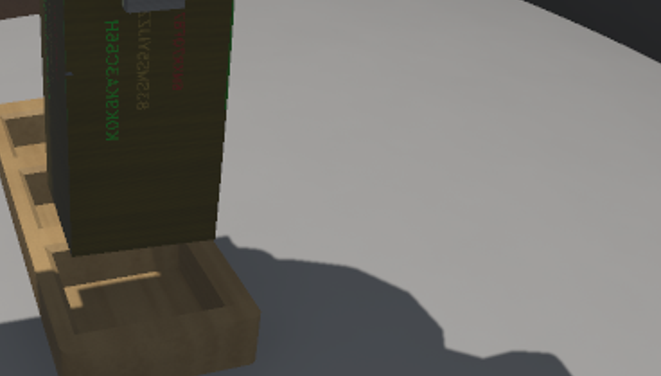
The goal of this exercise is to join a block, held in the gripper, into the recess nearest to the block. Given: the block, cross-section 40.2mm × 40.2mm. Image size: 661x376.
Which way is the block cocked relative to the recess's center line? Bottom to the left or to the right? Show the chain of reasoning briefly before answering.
Bottom at (126, 210)
50 mm back along its center line: (129, 46)
If it were straight, that would be at (121, 45)
The difference has a component of 7.5 px to the right
At about 3.87 px/mm, that's 7.5 / 3.87 = 1.9 mm
Its back end leans asin(1.9 / 50) = 2° that way, so its bottom points to the left
Final answer: Left

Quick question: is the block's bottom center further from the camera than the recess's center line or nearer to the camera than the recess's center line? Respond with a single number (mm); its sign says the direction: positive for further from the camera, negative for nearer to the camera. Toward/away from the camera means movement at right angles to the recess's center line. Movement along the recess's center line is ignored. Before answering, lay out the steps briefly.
Bottom at (126, 210), recess at (134, 273)
Gap along the axis ≈ 24.2 mm
Pushed straight in, it lands at (128, 278)
Its miss has a component of 5.1 px nearer to the camera
Scale that way ≈ 1.85 px/mm
Offset = 5.1 / 1.85 = 2.8 mm
Final answer: -2.8

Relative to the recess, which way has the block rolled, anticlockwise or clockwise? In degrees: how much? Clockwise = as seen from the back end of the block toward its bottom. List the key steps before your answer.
Across its bottom, its midline runs from (58, 218) to (192, 203)
Matched to the recess, that would run from (59, 219) to (192, 202)
So it's rolled about 1° clockwise
Final answer: 1° clockwise

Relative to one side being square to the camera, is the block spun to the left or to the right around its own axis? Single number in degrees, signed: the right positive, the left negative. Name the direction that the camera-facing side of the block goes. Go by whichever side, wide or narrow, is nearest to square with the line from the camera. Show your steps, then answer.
Across its bottom, its midline runs from (58, 218) to (192, 203)
Square to the camera, that would run from (58, 209) to (195, 212)
So it's rolled about 15° to the right
Final answer: 15

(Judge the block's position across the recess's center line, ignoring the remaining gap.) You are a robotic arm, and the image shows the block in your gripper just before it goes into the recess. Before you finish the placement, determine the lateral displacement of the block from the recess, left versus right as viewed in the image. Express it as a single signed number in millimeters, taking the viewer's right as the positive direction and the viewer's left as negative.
-1.7 mm

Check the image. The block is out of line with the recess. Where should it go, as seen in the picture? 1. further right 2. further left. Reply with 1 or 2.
1

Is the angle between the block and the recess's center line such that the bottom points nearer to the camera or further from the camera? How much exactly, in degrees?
1° further
